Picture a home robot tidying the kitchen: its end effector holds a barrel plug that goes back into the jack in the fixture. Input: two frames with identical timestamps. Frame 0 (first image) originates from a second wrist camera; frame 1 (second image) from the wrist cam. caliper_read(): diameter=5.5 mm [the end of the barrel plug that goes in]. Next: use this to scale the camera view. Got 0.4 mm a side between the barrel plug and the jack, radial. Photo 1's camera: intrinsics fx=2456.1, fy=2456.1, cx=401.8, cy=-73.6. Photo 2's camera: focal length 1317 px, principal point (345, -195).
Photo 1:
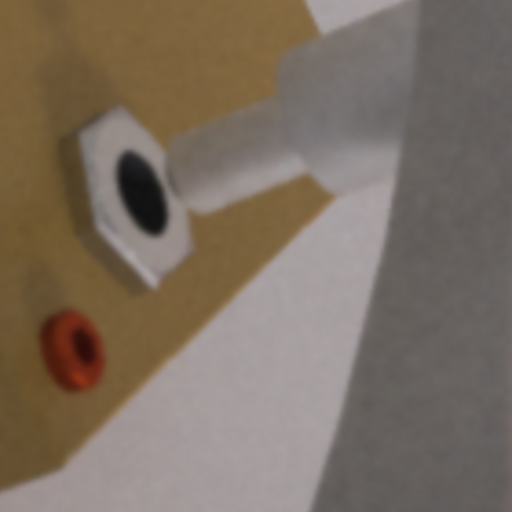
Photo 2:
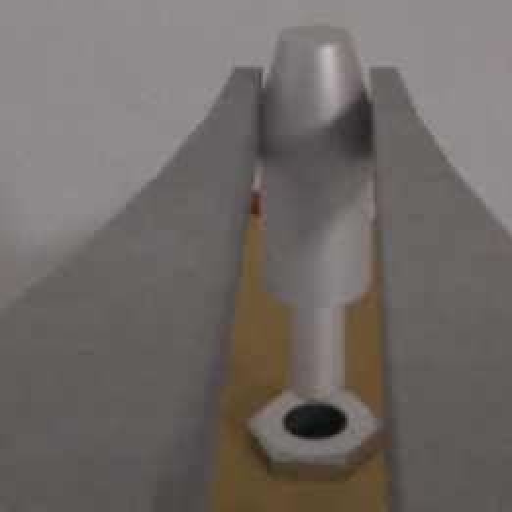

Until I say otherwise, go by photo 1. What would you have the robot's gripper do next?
It's lined up and straight, so guide it straight in.
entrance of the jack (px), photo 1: (142, 193)
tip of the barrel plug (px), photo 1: (180, 178)
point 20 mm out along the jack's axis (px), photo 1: (395, 88)
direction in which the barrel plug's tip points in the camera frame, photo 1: [-0.86, 0.37, 0.36]
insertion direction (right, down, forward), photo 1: [-0.86, 0.38, 0.35]
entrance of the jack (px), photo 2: (315, 421)
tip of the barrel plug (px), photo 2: (315, 390)
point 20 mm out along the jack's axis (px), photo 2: (315, 221)
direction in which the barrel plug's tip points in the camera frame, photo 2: [0.00, 0.99, 0.13]
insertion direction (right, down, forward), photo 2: [0.00, 0.99, 0.13]
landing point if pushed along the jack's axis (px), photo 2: (315, 422)
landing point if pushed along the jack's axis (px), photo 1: (141, 195)
